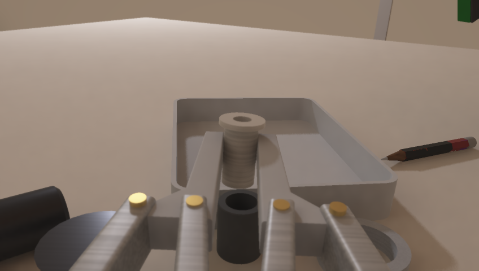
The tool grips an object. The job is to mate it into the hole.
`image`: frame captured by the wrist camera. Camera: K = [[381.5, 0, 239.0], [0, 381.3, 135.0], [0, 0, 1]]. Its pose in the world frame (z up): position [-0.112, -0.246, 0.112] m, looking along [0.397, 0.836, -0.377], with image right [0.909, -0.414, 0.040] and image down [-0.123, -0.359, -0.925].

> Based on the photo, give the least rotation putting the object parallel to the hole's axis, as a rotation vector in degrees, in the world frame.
[2, -3, 0]
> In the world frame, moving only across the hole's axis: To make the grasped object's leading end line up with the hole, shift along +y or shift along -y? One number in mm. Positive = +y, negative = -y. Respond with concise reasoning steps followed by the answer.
Move right ≈ 1.9 mm, along [0.90, -0.44, 0.00]
Move farther from the camera ≈ 6.2 mm, along [0.44, 0.90, 0.00]
y: 1.9 × -0.44 + 6.2 × 0.9 = 4.7 mm
Final answer: +4.7
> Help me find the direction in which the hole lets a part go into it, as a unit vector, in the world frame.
[0.00, 0.00, -1.00]
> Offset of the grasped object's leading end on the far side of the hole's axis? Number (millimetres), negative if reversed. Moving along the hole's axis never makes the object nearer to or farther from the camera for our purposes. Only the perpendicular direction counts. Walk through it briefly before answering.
Leading end at [237, 181], hole at [241, 201]
Gap along the axis ≈ 13.0 mm
Pushed straight in, it lands at [236, 209]
Its miss has a component of 8.1 px closer to the camera
Scale that way ≈ 1.31 px/mm
Offset = 8.1 / 1.31 = 6.2 mm
Final answer: -6.2
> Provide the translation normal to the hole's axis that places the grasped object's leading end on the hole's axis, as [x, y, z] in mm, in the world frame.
[4.4, 4.8, 0.0]
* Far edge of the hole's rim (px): [241, 193]
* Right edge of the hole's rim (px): [257, 202]
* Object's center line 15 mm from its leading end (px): [240, 146]
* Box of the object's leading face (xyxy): [221, 174, 253, 188]
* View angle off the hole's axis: 58°
